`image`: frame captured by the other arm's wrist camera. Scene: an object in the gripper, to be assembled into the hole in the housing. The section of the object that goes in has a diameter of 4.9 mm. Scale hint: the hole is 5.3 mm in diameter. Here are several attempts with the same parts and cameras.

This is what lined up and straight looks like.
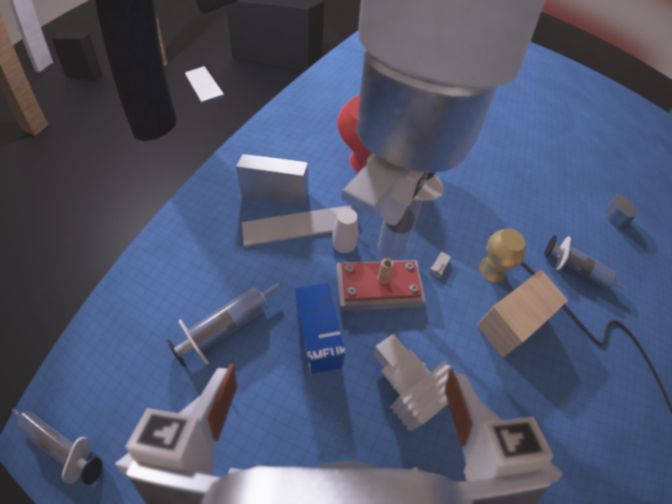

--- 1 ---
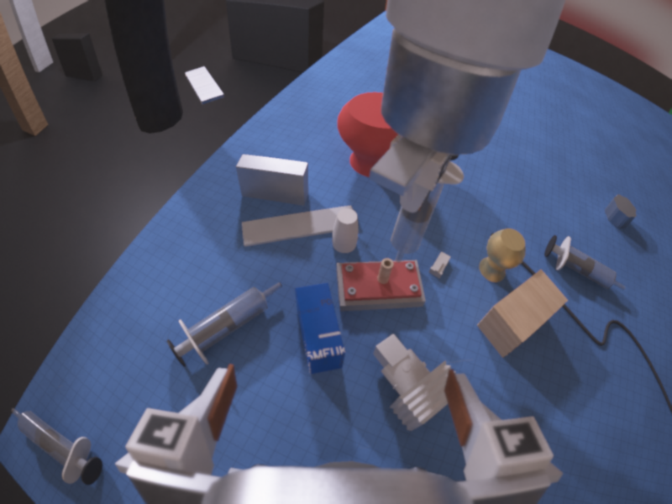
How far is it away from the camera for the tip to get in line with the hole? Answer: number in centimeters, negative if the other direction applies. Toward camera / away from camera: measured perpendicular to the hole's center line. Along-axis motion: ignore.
0.16

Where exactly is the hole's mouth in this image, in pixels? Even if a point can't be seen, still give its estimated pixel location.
(387, 263)

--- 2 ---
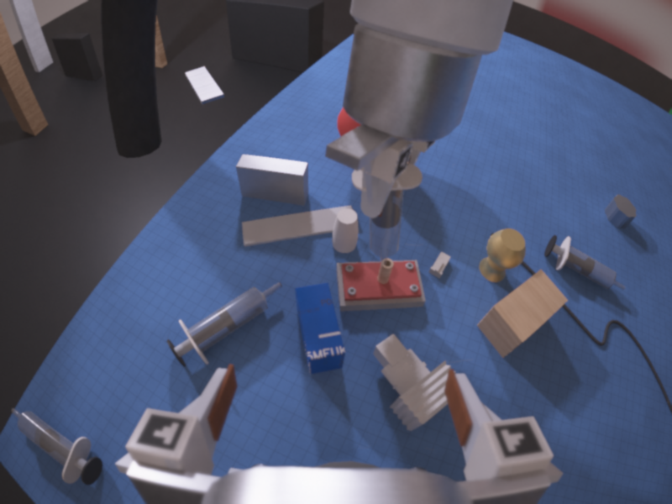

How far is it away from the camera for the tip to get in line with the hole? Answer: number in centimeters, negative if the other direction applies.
0.32

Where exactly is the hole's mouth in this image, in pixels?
(387, 263)
